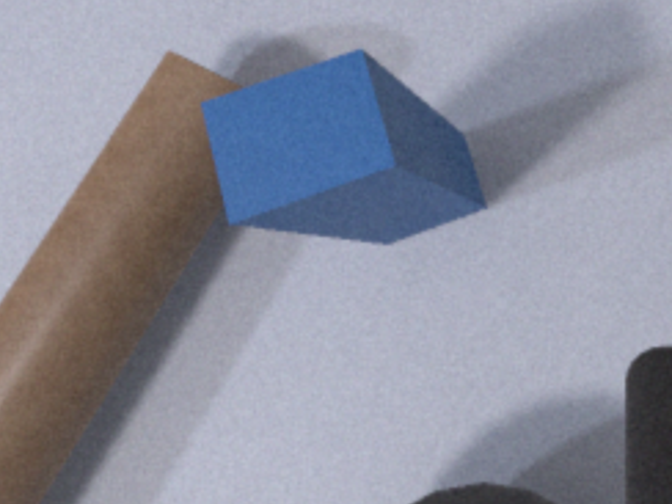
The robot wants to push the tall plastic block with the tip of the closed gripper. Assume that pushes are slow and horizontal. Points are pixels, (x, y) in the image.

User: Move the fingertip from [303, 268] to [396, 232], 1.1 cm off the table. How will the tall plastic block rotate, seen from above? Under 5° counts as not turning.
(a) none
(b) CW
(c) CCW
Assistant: c
